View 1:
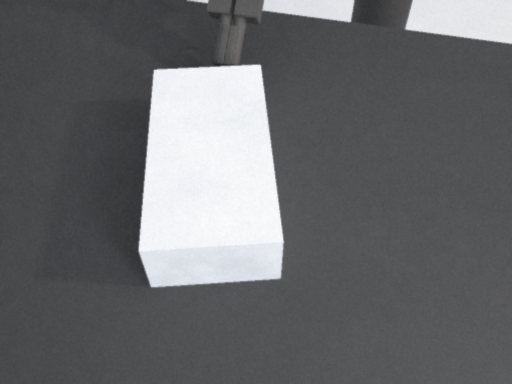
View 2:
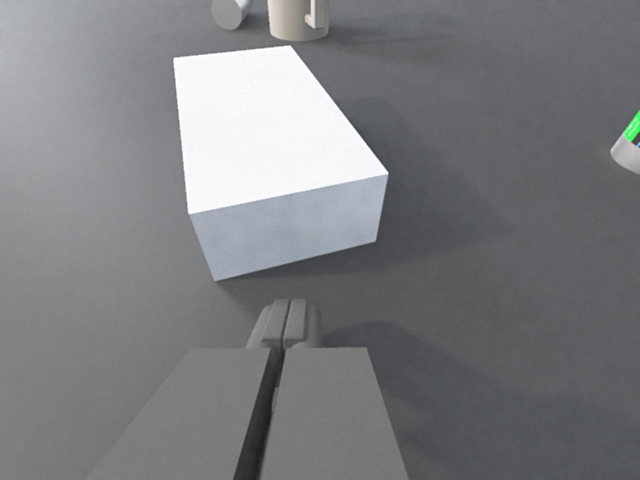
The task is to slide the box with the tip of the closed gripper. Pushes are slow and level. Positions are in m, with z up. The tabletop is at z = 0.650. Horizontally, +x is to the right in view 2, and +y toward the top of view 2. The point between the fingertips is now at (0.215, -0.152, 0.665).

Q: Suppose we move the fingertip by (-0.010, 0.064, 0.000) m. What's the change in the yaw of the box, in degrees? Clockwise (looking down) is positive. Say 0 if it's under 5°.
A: 0

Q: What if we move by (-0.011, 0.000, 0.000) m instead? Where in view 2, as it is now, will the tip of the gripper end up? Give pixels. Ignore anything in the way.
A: (263, 318)
